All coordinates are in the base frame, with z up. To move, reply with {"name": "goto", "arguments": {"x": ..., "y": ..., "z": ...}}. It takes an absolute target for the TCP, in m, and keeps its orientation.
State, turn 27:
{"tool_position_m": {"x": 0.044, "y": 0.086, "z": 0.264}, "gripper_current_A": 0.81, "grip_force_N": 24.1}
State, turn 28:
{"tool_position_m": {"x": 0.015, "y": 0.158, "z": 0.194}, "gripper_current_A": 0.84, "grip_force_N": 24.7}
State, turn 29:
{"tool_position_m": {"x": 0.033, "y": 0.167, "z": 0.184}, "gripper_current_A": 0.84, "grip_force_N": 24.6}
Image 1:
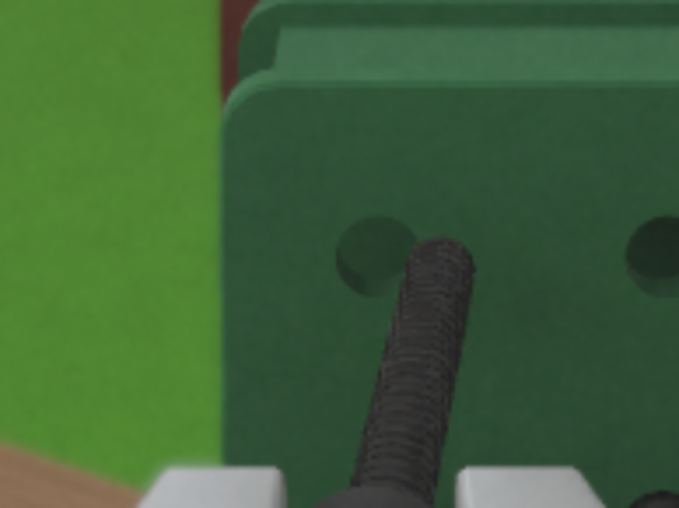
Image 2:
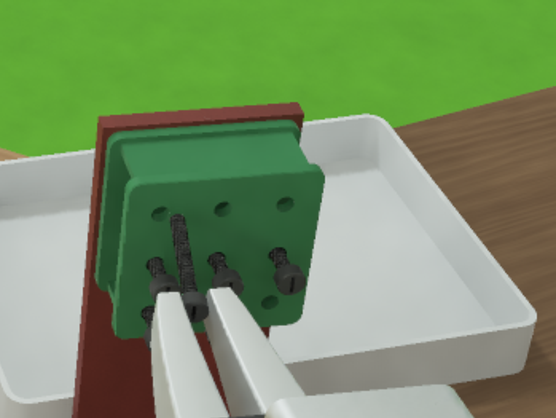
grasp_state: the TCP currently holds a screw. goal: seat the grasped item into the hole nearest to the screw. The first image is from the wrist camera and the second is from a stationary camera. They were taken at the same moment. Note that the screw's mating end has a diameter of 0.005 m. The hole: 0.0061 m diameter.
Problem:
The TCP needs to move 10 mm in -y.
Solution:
{"name": "goto", "arguments": {"x": 0.033, "y": 0.157, "z": 0.184}}
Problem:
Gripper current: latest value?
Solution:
0.84 A
